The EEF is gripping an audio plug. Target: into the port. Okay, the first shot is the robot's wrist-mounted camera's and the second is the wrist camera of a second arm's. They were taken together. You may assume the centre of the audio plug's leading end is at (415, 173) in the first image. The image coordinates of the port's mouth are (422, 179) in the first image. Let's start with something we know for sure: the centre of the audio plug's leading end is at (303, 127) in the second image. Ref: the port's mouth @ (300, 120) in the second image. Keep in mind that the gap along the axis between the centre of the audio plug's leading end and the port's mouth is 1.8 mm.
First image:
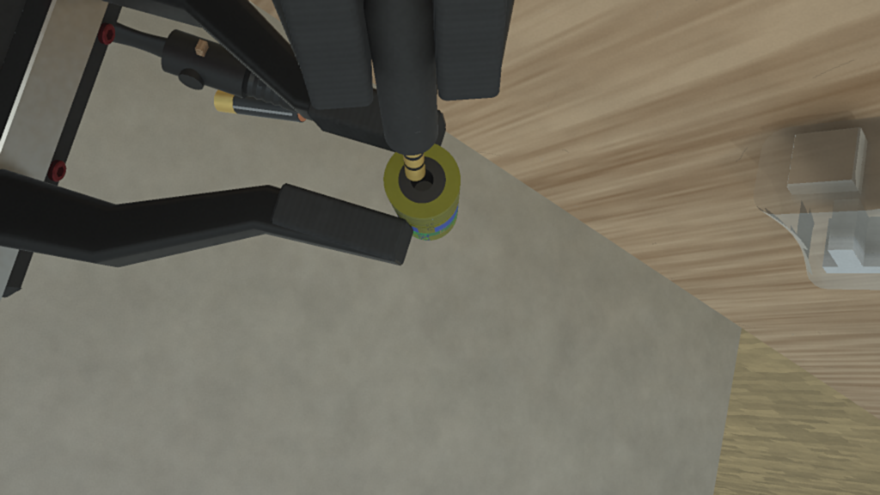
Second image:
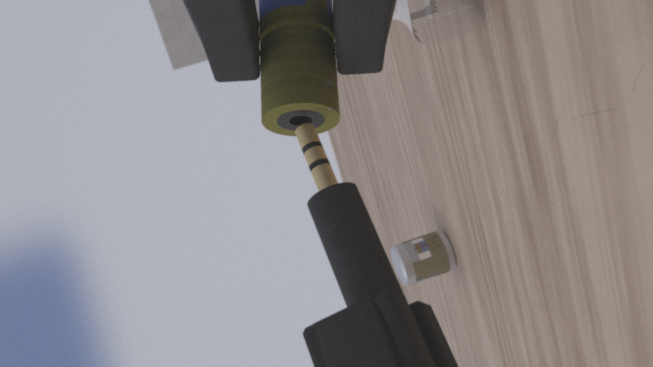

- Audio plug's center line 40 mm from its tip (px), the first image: (400, 26)
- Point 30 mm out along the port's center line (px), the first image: (414, 145)
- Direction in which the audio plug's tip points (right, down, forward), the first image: [0.02, 0.39, 0.92]
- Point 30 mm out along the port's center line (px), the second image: (308, 291)
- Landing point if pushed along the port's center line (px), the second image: (303, 117)
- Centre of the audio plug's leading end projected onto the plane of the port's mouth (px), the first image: (415, 175)
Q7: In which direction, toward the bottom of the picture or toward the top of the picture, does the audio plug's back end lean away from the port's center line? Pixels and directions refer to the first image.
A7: Up
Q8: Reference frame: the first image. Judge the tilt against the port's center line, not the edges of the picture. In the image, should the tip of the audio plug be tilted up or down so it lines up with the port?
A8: up
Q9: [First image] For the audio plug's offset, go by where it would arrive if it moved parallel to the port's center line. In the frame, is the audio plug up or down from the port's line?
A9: It's up from the line in the frame.
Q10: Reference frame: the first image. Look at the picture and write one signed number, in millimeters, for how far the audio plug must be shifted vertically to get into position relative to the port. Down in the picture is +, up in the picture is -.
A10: +0.8 mm
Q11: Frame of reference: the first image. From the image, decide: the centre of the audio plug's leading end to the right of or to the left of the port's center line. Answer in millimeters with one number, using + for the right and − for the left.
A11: -1.1
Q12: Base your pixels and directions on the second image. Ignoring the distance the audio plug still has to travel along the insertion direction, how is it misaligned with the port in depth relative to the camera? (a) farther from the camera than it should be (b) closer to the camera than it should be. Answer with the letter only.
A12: b
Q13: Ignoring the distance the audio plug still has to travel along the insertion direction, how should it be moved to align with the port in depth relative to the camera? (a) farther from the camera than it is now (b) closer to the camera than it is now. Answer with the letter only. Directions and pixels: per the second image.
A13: a
